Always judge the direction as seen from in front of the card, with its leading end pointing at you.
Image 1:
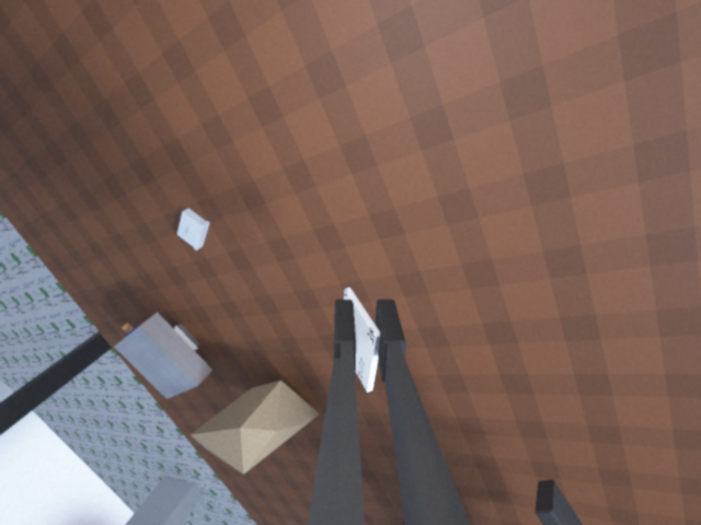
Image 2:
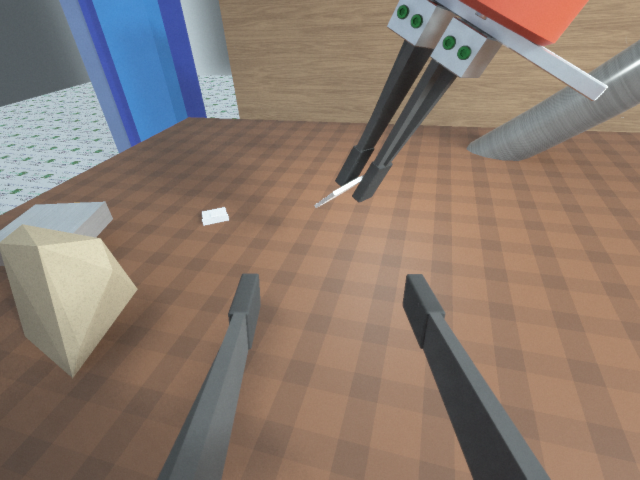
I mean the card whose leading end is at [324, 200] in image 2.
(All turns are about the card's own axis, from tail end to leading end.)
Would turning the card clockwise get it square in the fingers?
No
